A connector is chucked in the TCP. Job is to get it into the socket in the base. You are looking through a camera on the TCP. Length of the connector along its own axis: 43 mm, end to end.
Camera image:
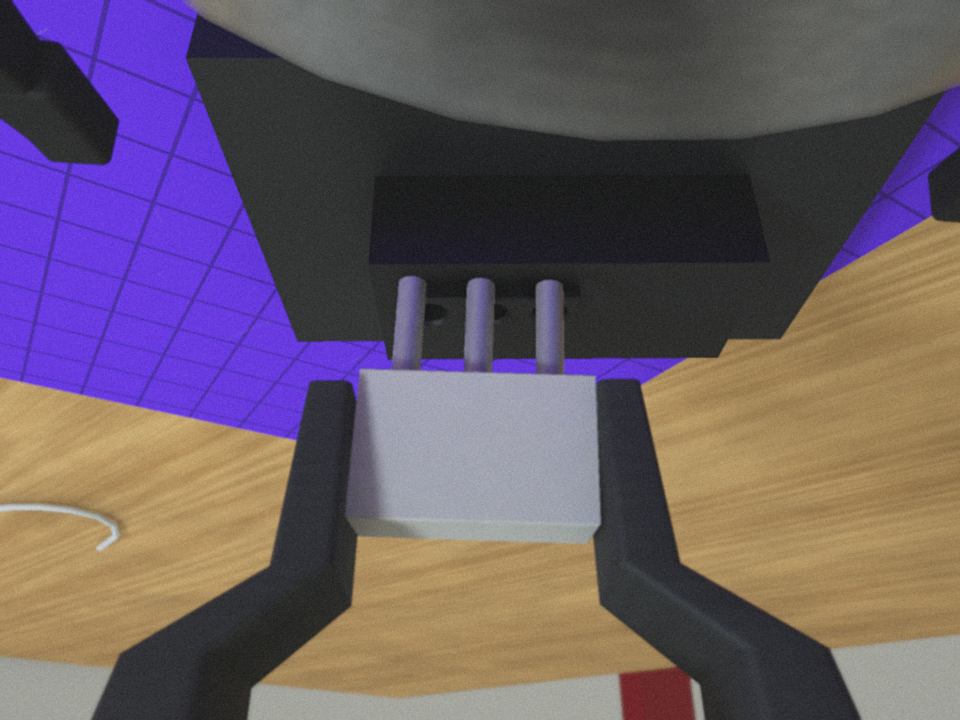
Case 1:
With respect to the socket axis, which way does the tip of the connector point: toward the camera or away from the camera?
toward
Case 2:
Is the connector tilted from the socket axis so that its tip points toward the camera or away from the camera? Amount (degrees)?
5° toward
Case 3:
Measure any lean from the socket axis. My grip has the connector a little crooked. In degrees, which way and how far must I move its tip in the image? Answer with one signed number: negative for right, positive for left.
2°
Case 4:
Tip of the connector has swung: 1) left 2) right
2
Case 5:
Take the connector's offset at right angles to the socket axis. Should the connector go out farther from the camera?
Yes
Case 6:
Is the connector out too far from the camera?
No
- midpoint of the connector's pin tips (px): (481, 285)
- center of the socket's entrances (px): (490, 314)
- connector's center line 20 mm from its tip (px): (477, 390)
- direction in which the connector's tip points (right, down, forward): [0.03, -0.91, 0.42]
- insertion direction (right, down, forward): [-0.01, -0.87, 0.49]
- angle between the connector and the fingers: 10°
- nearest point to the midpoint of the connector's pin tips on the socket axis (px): (490, 339)
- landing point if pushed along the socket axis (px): (480, 259)
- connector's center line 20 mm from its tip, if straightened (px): (482, 386)
